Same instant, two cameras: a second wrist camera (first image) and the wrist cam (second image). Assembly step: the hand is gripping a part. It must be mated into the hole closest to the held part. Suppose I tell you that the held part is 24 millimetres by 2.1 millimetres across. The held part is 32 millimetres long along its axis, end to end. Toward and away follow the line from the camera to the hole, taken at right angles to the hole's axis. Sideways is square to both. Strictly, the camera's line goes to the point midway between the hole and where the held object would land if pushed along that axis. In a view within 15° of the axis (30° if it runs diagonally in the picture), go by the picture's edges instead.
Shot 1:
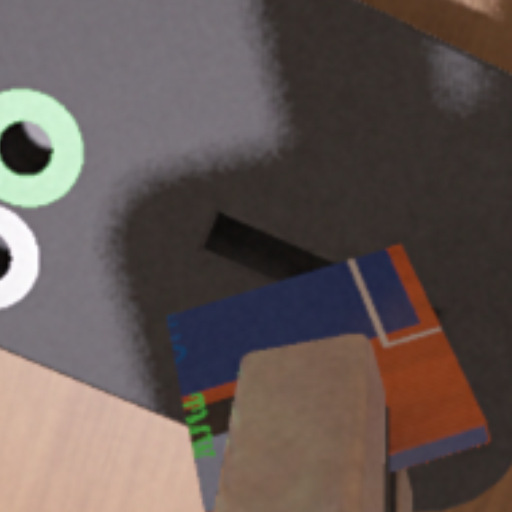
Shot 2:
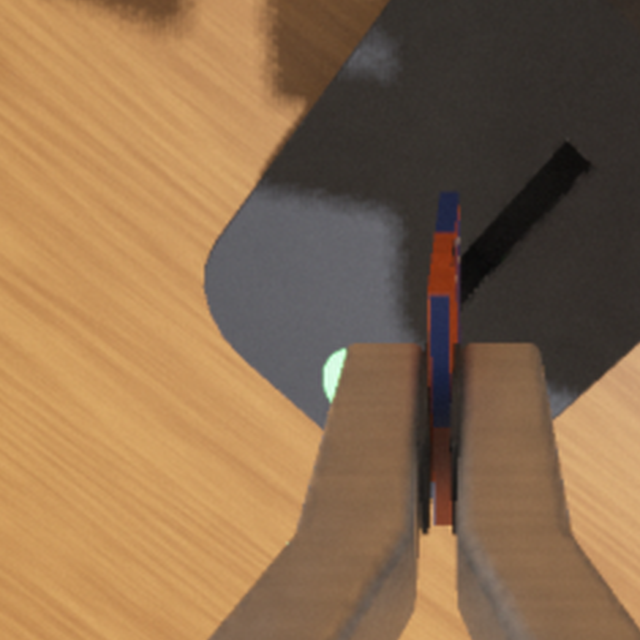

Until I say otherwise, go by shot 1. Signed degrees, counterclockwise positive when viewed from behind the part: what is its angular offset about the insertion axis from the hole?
+40
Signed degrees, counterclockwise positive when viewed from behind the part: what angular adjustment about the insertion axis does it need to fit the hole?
-40
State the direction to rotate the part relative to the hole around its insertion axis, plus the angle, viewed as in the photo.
clockwise, 40°
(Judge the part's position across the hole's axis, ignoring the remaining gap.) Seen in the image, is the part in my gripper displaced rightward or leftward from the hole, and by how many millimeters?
Leftward, 3.7 mm
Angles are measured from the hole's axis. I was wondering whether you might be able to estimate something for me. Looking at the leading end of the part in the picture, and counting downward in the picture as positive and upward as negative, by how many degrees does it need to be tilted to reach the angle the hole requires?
+17°
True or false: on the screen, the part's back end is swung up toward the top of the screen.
False
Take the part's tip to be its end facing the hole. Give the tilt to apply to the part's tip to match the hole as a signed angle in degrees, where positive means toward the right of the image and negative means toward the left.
+10°
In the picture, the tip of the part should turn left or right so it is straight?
right
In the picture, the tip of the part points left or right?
left
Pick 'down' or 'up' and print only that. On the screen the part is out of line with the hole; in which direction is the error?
up
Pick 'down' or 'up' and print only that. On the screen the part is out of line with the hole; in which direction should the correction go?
down
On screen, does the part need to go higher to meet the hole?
No
